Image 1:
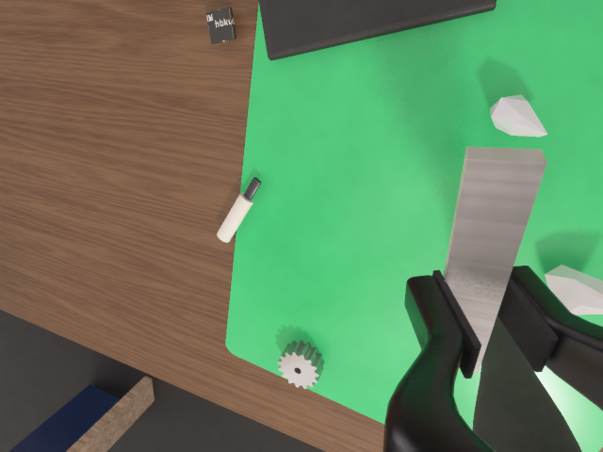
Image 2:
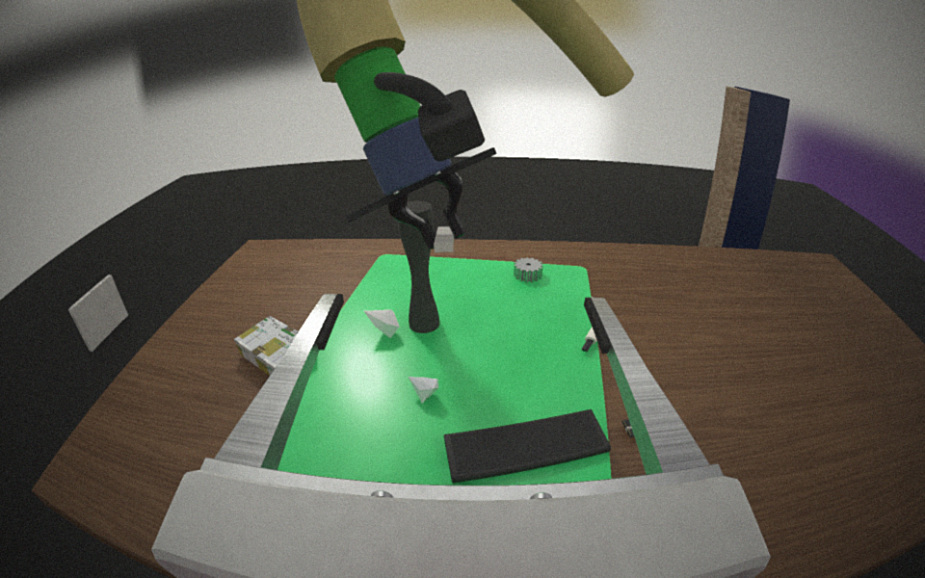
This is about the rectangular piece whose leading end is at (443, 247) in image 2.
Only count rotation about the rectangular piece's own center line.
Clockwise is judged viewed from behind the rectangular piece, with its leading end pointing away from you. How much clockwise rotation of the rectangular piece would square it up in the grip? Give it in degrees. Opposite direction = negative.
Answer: 22
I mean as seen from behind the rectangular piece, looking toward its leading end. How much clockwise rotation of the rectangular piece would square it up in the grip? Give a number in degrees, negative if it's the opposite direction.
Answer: 22
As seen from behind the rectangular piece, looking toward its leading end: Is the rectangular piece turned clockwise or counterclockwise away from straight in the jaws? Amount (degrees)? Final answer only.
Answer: 22 degrees counterclockwise
